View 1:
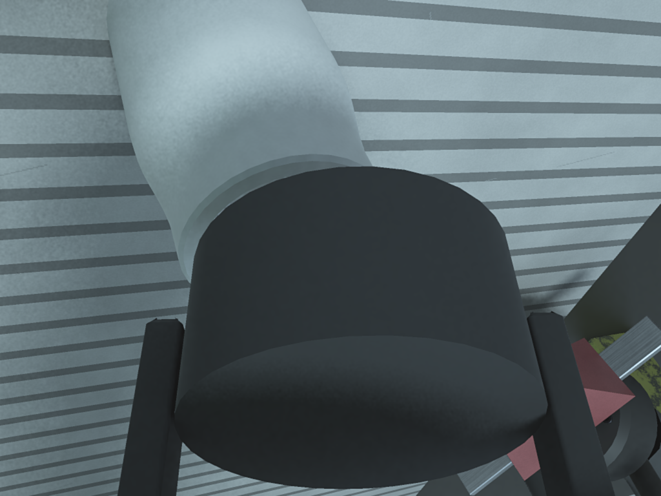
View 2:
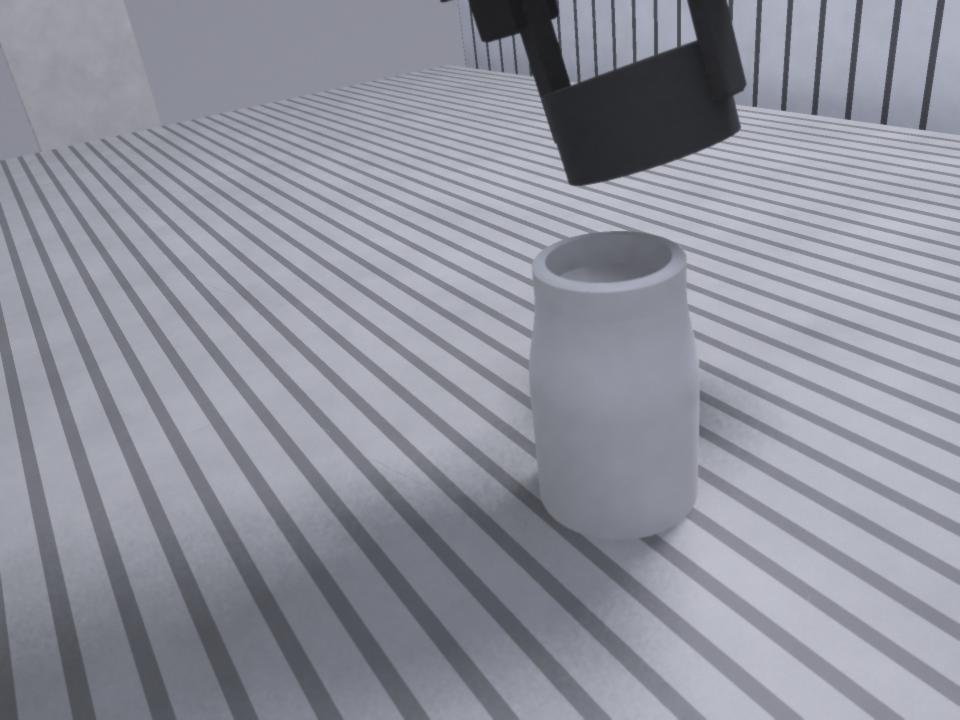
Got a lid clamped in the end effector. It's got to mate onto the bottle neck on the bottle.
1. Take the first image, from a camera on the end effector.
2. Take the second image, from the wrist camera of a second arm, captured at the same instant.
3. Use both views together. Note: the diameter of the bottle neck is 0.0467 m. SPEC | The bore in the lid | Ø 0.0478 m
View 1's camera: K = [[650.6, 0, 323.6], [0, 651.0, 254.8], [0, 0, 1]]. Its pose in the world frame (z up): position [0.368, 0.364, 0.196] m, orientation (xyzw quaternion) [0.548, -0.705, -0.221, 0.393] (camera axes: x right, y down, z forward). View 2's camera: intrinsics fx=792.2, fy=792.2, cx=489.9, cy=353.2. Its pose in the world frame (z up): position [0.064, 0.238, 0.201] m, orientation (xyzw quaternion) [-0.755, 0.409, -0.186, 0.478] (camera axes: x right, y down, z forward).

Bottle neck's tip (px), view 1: (288, 241)
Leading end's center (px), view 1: (350, 276)
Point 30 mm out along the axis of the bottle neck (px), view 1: (333, 358)
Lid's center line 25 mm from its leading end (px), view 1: (359, 415)
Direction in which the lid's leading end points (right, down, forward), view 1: [-0.02, -0.79, 0.61]
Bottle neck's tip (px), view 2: (607, 257)
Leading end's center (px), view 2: (652, 156)
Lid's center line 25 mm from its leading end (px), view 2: (629, 72)
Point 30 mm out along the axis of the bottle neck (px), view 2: (603, 159)
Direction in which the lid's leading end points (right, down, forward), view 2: [0.33, 0.90, 0.28]
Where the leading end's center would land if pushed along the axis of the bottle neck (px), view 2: (653, 238)
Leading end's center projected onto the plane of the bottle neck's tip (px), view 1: (304, 172)
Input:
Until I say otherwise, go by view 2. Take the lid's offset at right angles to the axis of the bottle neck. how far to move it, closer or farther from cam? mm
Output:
closer, 13.5 mm
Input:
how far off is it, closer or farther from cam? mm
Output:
farther, 13.5 mm
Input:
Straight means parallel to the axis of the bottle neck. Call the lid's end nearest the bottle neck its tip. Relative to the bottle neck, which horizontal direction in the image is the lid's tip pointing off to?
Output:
Right
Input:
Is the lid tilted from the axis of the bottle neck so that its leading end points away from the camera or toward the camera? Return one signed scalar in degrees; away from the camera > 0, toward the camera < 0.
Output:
-9
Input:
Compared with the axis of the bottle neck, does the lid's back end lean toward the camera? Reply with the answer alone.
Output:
No
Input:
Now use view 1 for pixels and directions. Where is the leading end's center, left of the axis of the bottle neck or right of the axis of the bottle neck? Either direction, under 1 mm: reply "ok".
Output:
Right
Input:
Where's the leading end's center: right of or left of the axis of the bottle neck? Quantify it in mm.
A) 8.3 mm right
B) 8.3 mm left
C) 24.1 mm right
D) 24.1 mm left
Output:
A
